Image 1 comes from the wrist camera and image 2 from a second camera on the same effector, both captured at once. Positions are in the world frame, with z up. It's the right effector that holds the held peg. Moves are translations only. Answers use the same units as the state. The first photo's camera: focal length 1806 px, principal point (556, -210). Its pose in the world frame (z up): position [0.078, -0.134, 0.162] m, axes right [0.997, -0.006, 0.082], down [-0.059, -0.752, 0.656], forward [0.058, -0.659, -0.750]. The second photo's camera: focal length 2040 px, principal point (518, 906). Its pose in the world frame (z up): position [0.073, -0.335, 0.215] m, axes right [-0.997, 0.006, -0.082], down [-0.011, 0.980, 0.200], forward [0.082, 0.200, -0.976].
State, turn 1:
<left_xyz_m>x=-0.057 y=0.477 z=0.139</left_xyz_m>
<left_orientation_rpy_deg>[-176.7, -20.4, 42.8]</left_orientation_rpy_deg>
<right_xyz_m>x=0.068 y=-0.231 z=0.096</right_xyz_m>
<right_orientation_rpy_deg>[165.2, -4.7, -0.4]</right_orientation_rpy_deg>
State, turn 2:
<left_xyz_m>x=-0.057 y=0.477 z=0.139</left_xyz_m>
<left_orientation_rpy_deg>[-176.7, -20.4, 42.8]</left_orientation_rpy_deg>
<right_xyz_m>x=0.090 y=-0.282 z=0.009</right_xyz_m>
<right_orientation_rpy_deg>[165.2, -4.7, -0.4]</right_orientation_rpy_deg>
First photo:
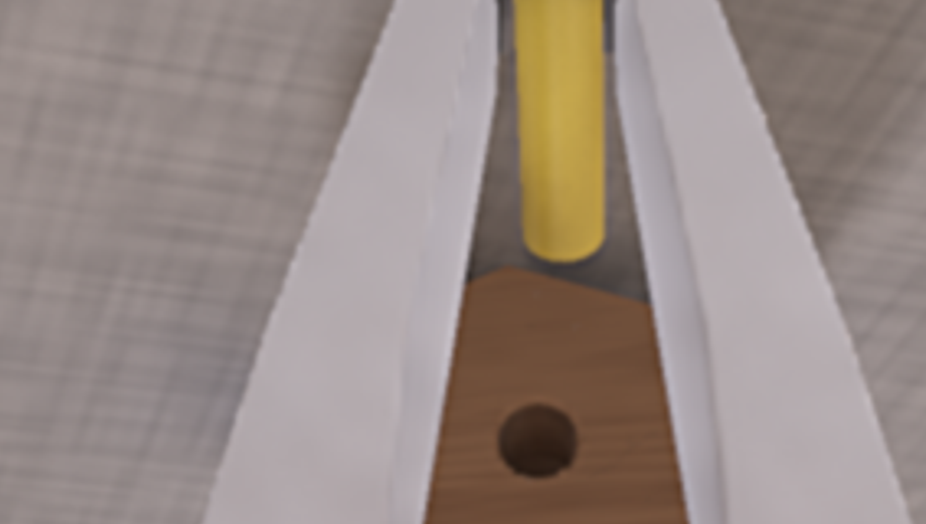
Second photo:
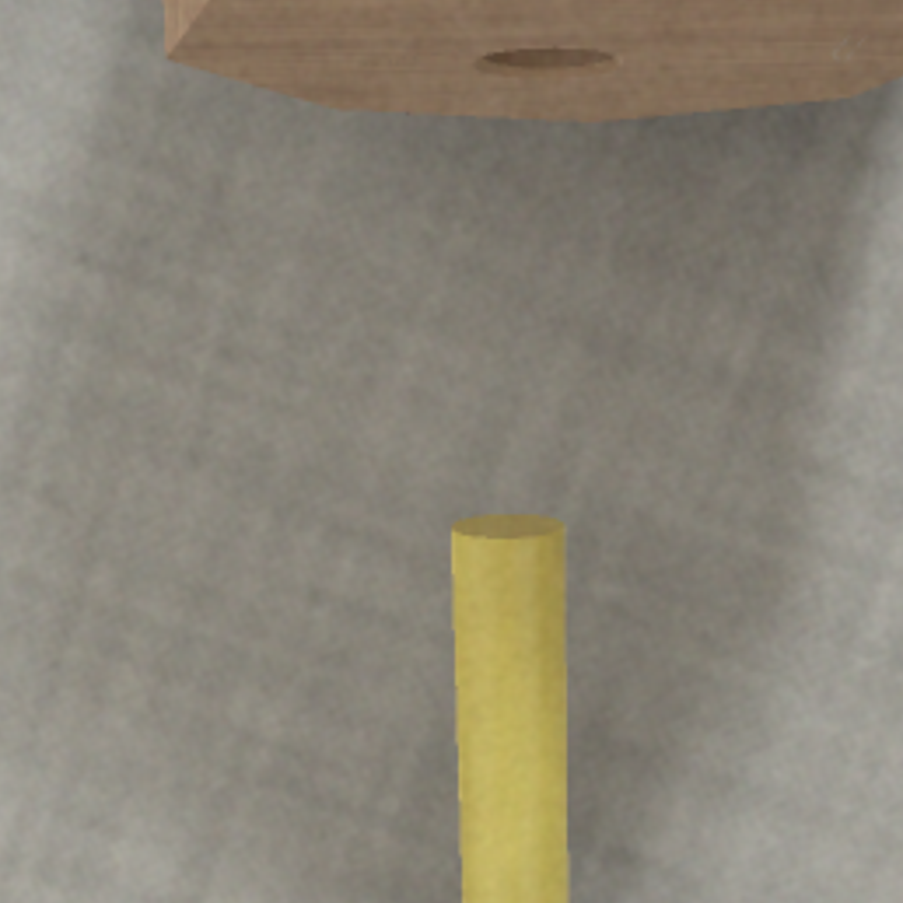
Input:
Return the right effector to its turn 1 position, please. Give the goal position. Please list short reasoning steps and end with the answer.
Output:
Now at x=0.090 y=-0.282 z=0.009
Move by x=-0.022 y=0.051 z=0.087
x: 0.090 - 0.022 = 0.068
y: -0.282 + 0.051 = -0.231
z: 0.009 + 0.087 = 0.096
Final answer: x=0.068 y=-0.231 z=0.096
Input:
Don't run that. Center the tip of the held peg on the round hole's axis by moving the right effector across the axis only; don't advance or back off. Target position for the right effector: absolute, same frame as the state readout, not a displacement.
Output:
x=0.086 y=-0.282 z=0.016
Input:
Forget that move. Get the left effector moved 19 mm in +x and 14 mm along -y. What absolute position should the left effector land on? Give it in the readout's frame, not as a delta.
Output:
x=-0.038 y=0.463 z=0.139
